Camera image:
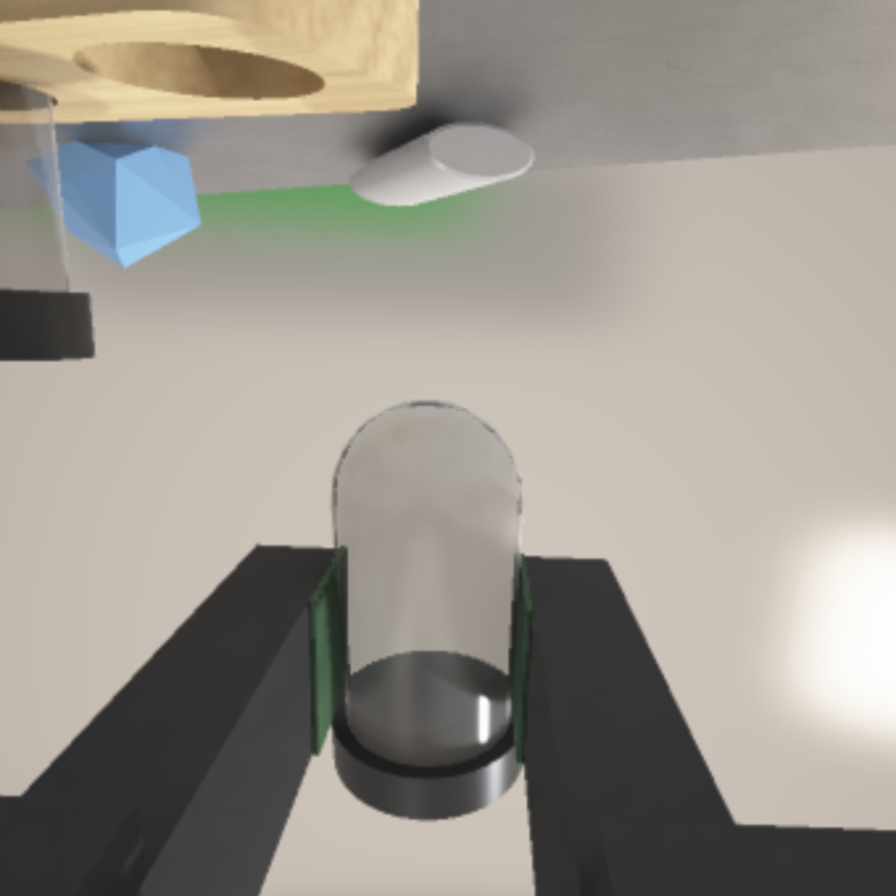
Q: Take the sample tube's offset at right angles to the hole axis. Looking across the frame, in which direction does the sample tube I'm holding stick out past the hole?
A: To the right.
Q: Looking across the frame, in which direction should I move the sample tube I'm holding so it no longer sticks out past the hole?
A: To the left.
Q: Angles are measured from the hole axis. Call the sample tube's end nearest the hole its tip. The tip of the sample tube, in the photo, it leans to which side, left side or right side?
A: left
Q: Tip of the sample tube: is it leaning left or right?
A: Left.
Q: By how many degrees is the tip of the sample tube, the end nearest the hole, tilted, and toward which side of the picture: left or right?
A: 3° to the left
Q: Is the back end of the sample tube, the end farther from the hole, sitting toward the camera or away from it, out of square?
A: Away from it
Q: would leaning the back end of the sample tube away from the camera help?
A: no
